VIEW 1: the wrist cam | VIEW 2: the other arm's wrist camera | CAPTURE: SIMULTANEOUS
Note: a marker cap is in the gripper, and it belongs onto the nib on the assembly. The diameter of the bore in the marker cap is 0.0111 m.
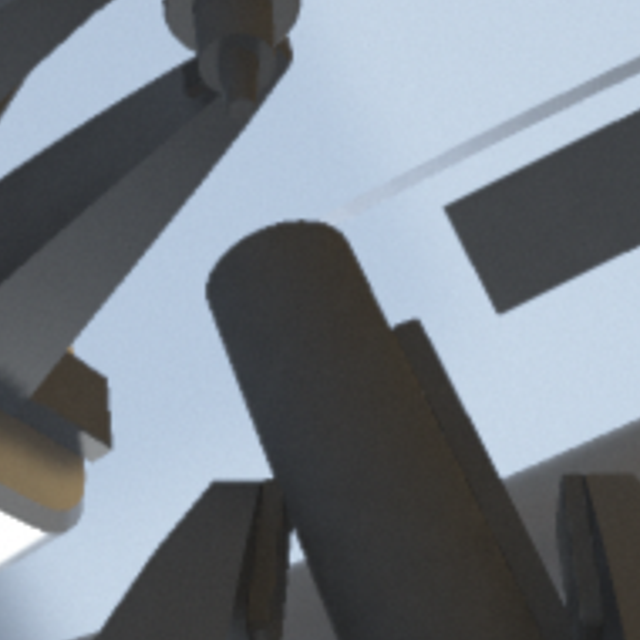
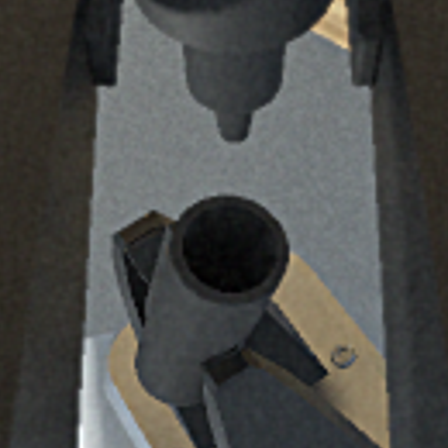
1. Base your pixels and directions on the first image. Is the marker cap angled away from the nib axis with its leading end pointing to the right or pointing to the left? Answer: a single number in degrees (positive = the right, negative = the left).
-12.5
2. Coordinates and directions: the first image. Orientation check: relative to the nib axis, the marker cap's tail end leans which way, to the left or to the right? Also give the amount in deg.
12.5 deg right
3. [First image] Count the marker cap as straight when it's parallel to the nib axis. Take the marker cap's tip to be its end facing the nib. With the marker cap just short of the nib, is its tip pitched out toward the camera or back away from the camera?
Out toward the camera
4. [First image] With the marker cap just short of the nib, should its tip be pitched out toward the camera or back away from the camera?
Back away from the camera
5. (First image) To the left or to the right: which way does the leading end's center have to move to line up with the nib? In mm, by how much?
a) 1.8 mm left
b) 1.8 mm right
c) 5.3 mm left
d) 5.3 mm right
a
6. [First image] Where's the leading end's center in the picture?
(278, 273)
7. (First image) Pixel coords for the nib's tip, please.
(241, 109)
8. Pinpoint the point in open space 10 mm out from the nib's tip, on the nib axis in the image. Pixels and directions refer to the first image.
(247, 170)
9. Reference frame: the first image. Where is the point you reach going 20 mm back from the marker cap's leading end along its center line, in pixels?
(355, 451)
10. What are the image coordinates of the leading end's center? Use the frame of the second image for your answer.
(230, 248)
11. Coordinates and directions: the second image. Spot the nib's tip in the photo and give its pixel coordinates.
(234, 131)
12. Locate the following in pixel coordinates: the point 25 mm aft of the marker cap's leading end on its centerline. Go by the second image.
(201, 313)
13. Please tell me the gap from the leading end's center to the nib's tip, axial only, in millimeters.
25.3
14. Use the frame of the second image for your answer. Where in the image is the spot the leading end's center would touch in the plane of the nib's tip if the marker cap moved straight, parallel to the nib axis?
(229, 116)
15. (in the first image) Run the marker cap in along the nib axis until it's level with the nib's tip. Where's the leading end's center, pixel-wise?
(258, 103)
